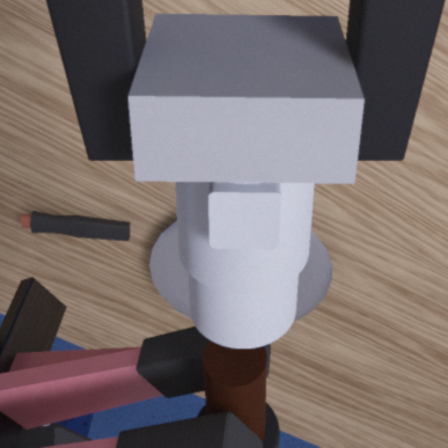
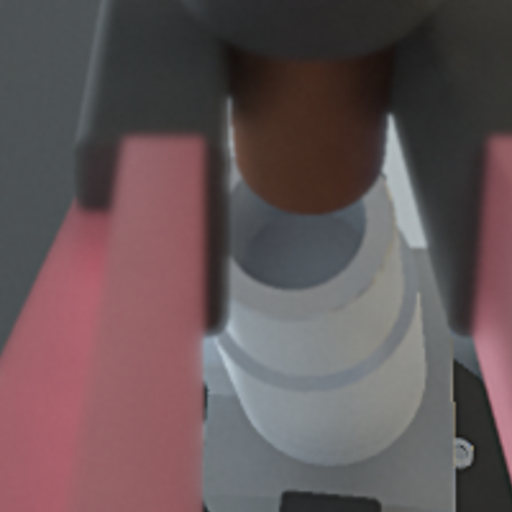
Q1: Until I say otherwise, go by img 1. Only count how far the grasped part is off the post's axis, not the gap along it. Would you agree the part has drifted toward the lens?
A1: Yes
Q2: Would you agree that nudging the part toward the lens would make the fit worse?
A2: Yes
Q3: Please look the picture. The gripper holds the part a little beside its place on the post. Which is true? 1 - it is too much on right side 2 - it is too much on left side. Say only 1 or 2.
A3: 1
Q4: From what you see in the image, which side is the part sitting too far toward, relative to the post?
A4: The right
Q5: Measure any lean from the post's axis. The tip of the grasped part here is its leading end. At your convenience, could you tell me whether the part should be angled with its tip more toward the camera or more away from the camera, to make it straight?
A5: Away
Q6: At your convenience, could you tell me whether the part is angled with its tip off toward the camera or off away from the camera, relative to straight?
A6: Toward
